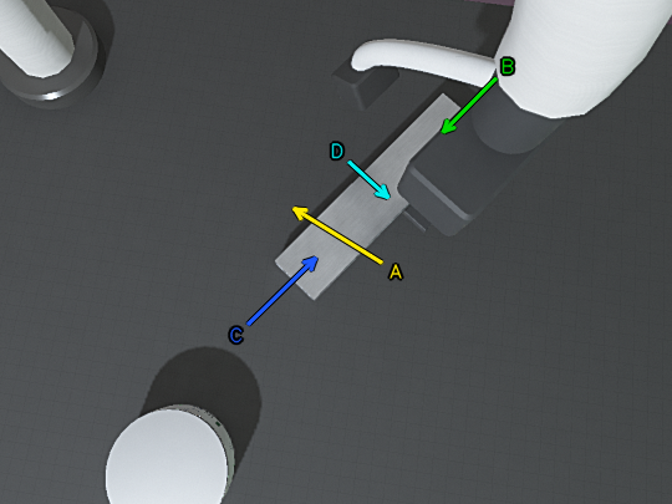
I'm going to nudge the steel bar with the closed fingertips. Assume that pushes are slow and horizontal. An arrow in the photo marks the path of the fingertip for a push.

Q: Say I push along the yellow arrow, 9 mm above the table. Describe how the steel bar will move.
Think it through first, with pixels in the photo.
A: The push goes from (381, 262) to (295, 209).
In the photo, it goes mostly left.
The center of mass is at (379, 195).
The push's line passes below the center of mass.
Pushing left, below the center of mass, turns it clockwise.
Answer: It slides, and turns clockwise by about 35° (seen from above).
